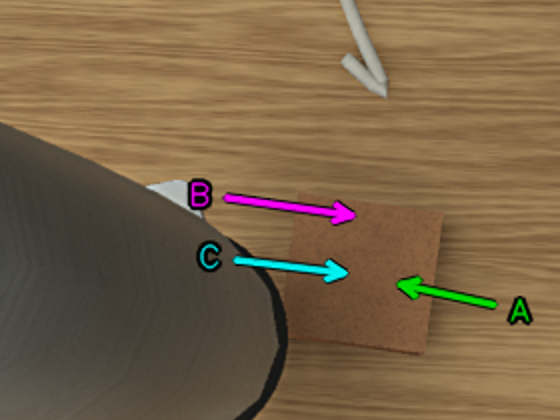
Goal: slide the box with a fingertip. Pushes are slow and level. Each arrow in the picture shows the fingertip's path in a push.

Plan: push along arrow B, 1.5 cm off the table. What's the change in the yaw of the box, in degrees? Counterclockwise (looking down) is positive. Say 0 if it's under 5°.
-25
